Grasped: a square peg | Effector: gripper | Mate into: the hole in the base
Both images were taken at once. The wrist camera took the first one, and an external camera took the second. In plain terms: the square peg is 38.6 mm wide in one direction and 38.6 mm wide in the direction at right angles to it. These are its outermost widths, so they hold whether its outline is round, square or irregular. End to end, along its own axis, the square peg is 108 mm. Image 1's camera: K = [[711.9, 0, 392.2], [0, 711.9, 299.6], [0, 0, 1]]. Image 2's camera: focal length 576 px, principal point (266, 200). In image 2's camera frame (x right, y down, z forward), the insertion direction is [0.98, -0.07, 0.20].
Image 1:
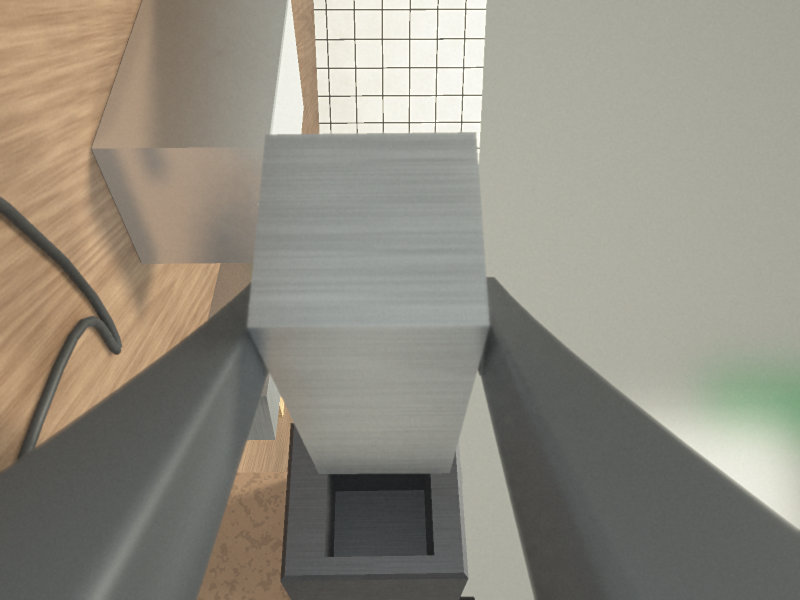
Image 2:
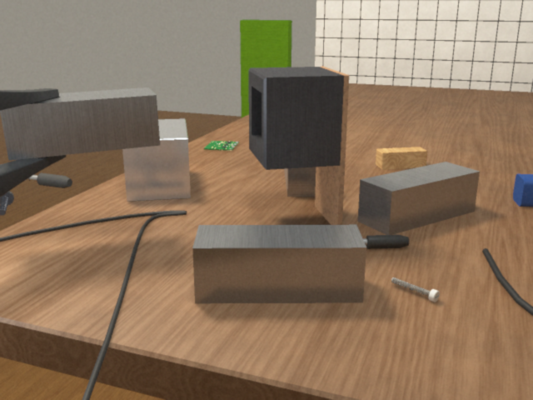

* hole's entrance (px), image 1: (379, 501)
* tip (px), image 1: (384, 410)
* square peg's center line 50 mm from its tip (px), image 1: (379, 349)
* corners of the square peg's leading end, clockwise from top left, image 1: (324, 352), (445, 351), (449, 473), (319, 473)
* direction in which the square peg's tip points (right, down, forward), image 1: [0.01, 0.44, 0.90]
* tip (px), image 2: (154, 115)
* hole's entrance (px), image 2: (256, 115)
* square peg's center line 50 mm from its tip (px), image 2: (88, 121)
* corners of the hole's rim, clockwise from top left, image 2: (251, 85), (261, 93), (261, 147), (251, 135)
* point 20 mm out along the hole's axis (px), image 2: (232, 116)
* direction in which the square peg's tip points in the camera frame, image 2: [0.94, -0.13, 0.31]
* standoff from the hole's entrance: 81 mm
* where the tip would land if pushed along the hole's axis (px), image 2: (255, 111)
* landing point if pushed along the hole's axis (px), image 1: (385, 494)
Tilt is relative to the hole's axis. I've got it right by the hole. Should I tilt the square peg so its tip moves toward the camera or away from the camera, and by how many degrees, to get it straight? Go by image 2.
Tip toward the camera, 7°
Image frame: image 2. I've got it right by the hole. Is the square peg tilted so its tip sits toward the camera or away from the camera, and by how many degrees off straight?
Tip away from the camera, 7°
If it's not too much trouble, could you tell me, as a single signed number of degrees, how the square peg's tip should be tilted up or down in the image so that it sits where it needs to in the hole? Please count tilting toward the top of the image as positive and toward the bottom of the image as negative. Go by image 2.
-3°
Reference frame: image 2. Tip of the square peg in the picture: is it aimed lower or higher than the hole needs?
higher
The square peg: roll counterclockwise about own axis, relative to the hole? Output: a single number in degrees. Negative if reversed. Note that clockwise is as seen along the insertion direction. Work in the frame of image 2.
-1
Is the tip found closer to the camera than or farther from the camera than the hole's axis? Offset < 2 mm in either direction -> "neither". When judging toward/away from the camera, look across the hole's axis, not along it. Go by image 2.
farther
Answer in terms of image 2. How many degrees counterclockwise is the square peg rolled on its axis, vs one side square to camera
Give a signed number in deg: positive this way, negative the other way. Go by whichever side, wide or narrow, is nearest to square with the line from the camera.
-12
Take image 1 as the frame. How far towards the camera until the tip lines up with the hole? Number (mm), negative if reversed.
3
